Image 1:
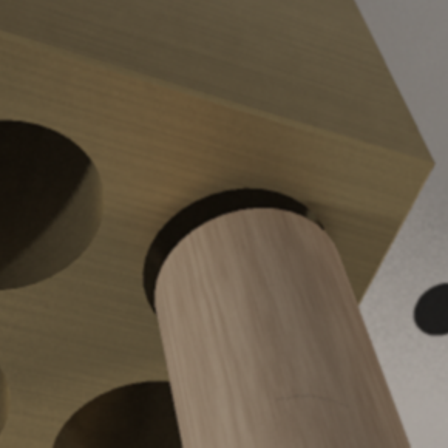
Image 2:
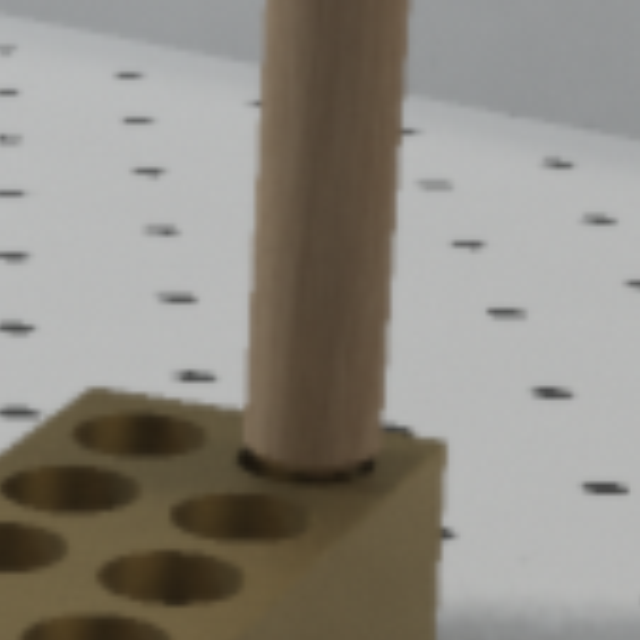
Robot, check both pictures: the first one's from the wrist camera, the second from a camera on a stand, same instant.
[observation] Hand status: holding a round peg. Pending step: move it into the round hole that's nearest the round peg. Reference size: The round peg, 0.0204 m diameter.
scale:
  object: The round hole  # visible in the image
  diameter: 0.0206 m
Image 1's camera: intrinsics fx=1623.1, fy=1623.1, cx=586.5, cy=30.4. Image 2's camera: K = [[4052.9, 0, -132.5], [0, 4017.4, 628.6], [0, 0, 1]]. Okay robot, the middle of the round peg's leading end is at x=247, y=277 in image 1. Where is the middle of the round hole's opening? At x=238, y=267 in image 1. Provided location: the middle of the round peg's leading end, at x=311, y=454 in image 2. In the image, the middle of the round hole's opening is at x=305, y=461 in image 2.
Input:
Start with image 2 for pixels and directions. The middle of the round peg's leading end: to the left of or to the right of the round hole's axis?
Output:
right

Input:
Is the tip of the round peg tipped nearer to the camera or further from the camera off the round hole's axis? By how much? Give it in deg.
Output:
0°

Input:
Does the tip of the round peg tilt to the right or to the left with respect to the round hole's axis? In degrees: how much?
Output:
left, 1°
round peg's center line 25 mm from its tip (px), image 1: x=288, y=422
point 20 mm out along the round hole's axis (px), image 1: x=267, y=379
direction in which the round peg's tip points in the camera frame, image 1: [-0.34, -0.44, 0.83]
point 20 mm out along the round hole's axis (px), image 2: x=311, y=334
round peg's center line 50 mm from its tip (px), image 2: x=330, y=129
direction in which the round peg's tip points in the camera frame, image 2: [-0.01, 0.92, 0.39]
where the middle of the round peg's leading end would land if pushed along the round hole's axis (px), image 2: x=311, y=462
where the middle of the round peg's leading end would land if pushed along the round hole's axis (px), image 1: x=245, y=270

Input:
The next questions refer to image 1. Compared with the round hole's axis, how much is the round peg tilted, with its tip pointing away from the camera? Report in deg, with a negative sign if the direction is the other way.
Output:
-1

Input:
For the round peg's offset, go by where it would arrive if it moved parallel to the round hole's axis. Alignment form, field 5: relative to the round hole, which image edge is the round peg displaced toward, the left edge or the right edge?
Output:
Right edge

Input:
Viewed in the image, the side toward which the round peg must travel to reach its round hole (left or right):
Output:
Left
